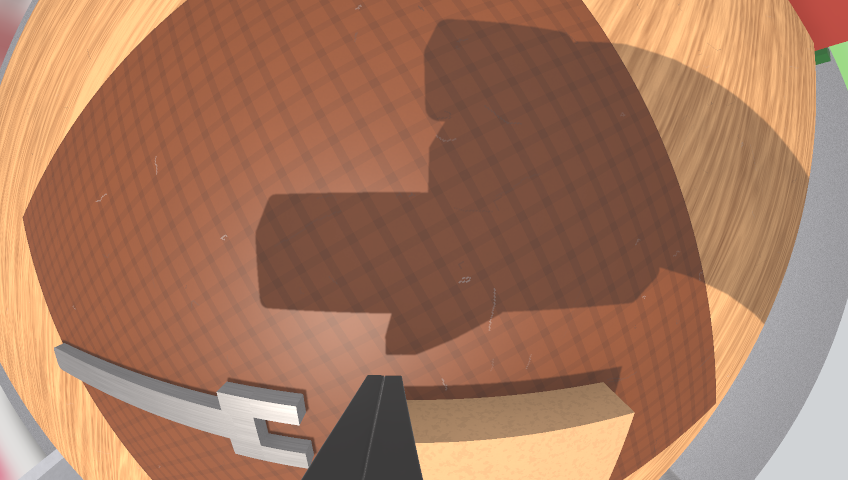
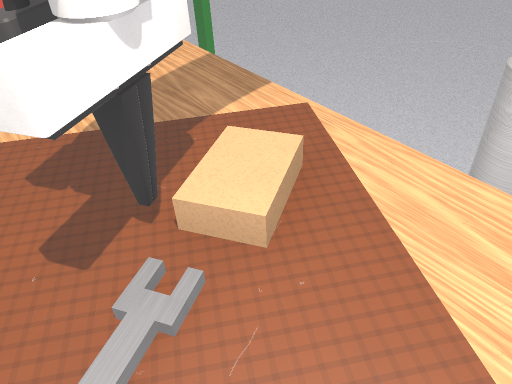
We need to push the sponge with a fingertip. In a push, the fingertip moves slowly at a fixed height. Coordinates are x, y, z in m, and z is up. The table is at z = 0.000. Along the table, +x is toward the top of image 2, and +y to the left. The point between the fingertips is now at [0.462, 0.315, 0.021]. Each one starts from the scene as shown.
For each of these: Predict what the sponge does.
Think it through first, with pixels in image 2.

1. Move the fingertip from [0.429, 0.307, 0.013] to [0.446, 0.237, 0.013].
Center of mass: [244, 179]
Path: [152, 240] to [257, 220]
Looking along the push, its line passes 0.048 m right of the center of mass.
Pushing on the right turns it counterclockwise.
Answer: It slides, and turns counterclockwise by about 20° (seen from above).

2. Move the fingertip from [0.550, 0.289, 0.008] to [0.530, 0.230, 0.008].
Center of mass: [244, 179]
Path: [200, 149] to [265, 159]
Looking along the push, its line passes 0.041 m left of the center of mass.
Pushing on the left turns it clockwise.
Answer: It slides, and turns clockwise by about 30° (seen from above).

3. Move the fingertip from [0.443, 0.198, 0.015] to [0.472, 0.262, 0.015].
Center of mass: [244, 179]
Path: [313, 219] to [223, 196]
Looking along the push, its line passes 0.025 m left of the center of mass.
Pushing on the left turns it clockwise.
Answer: It slides, and turns clockwise by about 30° (seen from above).
